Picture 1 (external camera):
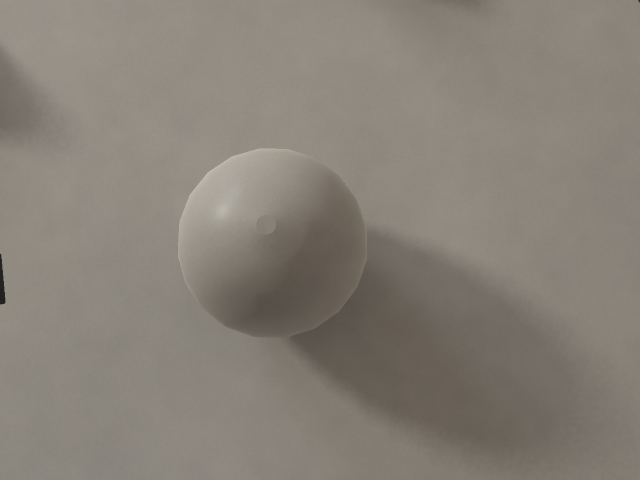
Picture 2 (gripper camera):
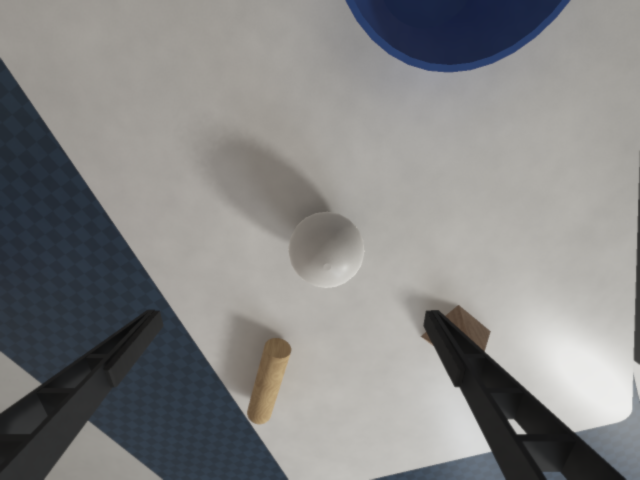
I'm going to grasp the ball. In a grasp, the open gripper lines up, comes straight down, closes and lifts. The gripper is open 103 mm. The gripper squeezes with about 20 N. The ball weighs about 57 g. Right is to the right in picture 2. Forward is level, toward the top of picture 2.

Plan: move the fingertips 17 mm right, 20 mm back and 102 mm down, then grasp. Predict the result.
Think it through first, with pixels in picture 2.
Open fingertips: (258, 254) and (397, 254)
Their height above the table: 33 mm
Way in: clear.
The fingers overlap it by 24 mm from their tips.
Width at the pads: 55 mm
Once gripped, the pads press on it about 10° from head-on.
Weight: about 57 g
Center of mass: (326, 249), 2 mm horizontally from the middle of where it's gripped
The pads can hold that.
Answer: It's held firmly, and lifts cleanly.
